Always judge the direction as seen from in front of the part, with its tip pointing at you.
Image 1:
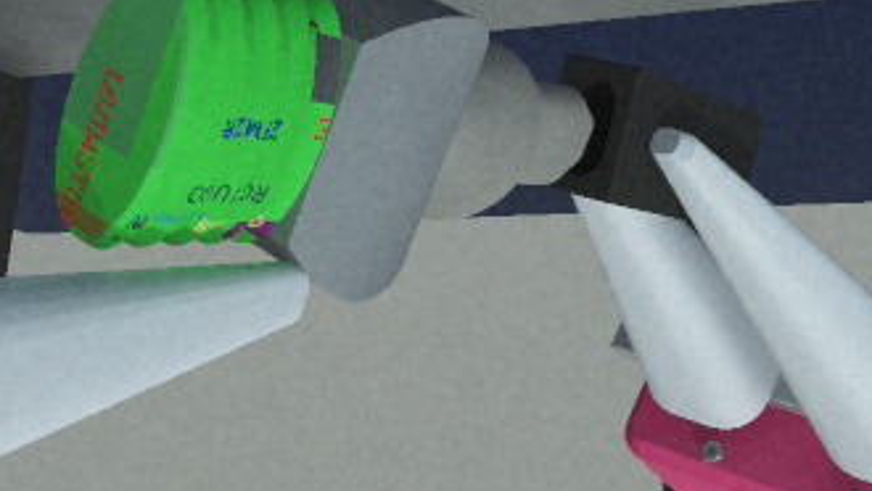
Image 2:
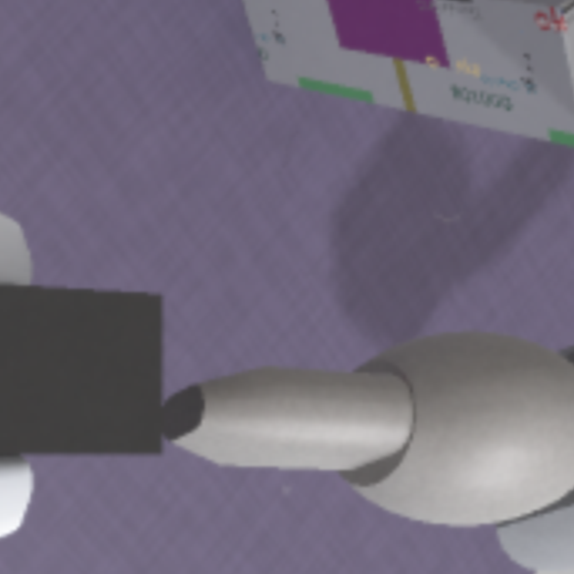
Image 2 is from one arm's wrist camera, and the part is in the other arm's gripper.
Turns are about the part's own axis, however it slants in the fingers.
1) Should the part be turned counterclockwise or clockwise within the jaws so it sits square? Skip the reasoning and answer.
Clockwise

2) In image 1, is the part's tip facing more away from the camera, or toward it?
Away
